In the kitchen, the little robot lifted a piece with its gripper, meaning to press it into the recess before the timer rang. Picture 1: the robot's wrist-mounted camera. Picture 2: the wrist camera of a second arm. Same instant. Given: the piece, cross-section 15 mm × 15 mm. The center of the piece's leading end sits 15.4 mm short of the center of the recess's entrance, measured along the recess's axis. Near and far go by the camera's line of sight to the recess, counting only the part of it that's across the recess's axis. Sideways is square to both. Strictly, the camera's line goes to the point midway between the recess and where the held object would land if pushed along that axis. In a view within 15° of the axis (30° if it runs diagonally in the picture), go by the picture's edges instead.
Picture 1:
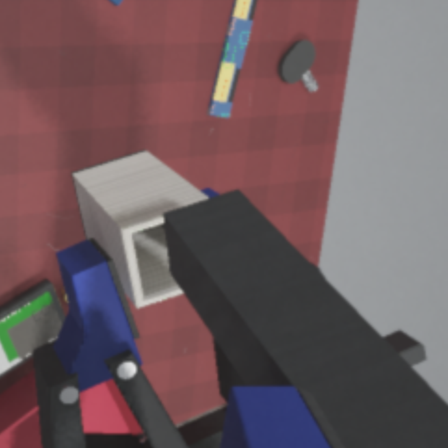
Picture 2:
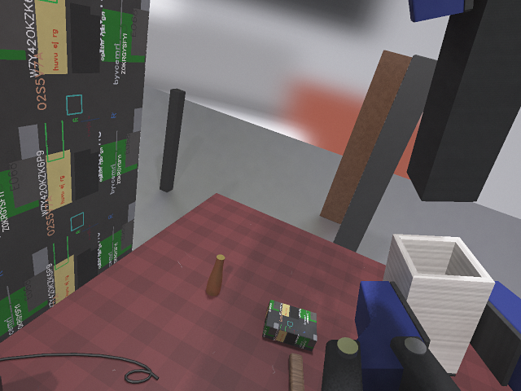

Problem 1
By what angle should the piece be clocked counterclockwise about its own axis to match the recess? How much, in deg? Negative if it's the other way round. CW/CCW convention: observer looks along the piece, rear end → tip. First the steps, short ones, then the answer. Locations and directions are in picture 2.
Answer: Across its tip, its midline runs from (415, 188) to (460, 188)
Matched to the recess, that would run from (415, 187) to (461, 188)
So it's rolled about 1° counterclockwise
Answer: -1
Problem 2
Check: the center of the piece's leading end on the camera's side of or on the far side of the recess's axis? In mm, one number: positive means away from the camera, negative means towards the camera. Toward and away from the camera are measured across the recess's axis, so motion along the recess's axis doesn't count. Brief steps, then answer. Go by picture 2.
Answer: Picture 2: tip at (438, 188), recess at (438, 254)
Picture 1: tip at (200, 229), recess at (173, 255)
Let g be the gap along the axis, d the offset away from picture 2's camera, and s the offset to the right in picture 2
s ≈ -4.9 mm
In picture 2 it looks 19.3 mm out along the axis: 0.84 g + 0.54 d + 0.01 s = 19.3
In picture 1 it looks 7.2 mm across the axis (right is positive): 0.84 d + 0.55 s = 7.2
Solving: g = 15.5 mm, d = 11.8 mm
Answer: 11.8
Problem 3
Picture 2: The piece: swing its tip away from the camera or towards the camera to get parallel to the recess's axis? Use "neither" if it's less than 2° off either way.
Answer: Towards
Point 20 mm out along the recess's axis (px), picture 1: (215, 297)
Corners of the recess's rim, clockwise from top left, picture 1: (132, 234), (203, 211), (212, 276), (144, 298)
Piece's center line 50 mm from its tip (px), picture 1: (359, 425)
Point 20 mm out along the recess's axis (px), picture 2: (457, 193)
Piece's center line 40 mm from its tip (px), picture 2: (489, 46)
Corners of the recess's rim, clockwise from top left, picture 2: (401, 237), (456, 240), (483, 275), (418, 271)
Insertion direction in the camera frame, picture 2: [0.01, 0.89, 0.45]
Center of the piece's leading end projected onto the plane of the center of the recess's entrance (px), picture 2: (426, 230)
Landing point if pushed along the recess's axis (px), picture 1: (169, 202)
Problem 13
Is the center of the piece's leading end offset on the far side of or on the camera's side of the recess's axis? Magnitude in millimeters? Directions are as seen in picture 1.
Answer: Camera's side, 10.3 mm
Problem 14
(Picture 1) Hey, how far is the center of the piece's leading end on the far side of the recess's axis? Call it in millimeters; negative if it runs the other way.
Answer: -10.3
